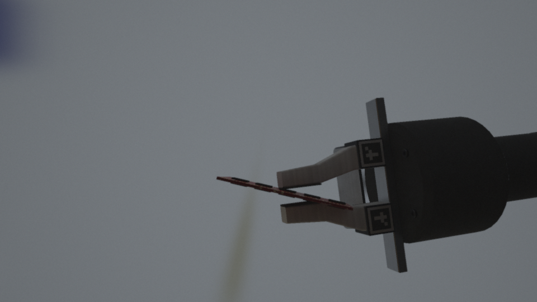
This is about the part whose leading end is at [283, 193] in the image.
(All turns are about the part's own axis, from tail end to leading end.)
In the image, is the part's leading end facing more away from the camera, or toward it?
toward
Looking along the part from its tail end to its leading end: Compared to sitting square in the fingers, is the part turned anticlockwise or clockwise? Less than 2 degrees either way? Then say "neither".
anticlockwise
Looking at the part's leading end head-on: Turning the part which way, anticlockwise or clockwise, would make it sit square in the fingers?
anticlockwise
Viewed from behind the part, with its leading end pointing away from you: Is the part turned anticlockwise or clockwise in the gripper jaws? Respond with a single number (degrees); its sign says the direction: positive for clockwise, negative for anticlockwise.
-19
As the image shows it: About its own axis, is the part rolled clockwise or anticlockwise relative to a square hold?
clockwise
